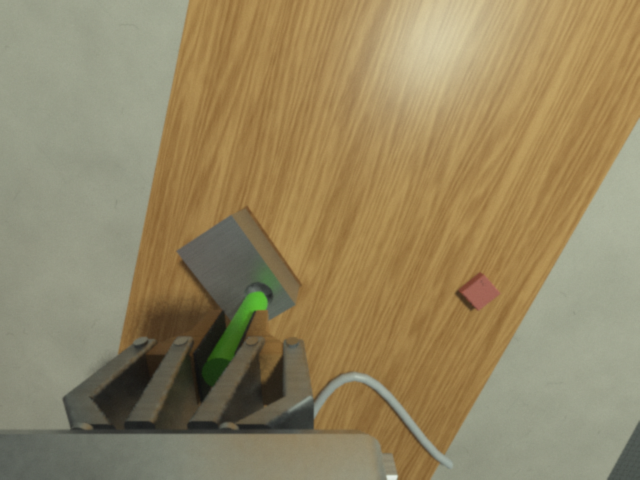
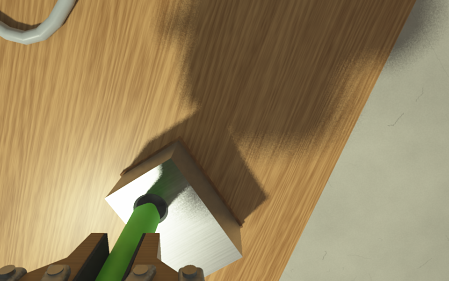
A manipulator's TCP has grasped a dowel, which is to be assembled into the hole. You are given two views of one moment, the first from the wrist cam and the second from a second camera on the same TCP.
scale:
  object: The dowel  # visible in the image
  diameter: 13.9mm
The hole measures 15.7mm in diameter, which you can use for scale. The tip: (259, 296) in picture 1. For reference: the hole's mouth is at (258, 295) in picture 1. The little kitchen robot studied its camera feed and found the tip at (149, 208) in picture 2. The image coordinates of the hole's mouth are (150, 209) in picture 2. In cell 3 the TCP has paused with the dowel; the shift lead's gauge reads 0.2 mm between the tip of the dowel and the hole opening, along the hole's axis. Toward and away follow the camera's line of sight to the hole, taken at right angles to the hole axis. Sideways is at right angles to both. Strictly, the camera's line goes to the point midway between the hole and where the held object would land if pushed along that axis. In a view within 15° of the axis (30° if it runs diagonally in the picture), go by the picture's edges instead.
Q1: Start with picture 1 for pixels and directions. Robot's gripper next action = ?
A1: It's lined up and straight, so slide it straight in.
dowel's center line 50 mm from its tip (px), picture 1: (233, 348)
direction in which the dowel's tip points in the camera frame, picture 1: [0.00, -0.22, 0.98]
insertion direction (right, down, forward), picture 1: [0.00, -0.22, 0.98]
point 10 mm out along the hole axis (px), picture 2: (146, 219)
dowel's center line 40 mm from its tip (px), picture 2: (126, 260)
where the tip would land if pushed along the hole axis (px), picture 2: (149, 208)
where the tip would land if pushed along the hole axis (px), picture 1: (259, 296)
